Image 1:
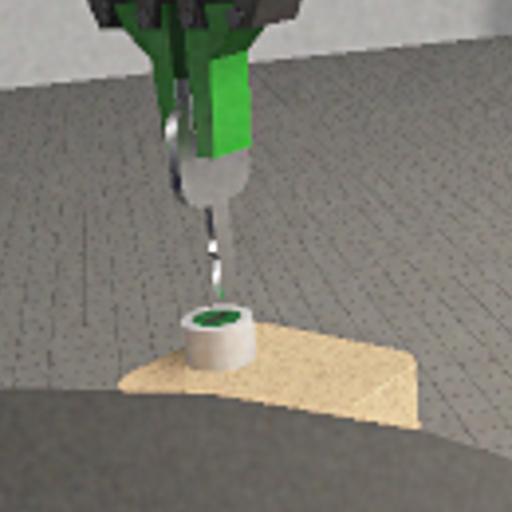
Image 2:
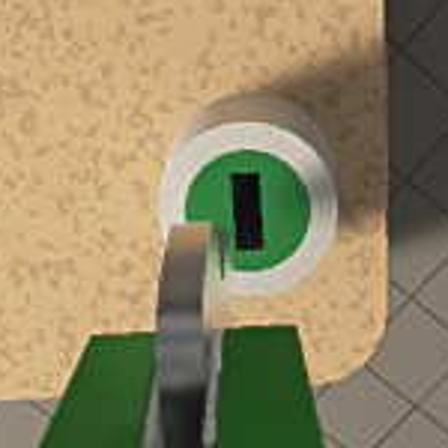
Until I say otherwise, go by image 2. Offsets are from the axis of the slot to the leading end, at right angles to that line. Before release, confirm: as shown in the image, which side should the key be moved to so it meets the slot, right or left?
Right

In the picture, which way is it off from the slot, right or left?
left

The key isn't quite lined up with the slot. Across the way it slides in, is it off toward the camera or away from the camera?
away

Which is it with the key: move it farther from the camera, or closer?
Move it closer to the camera, 2 mm.
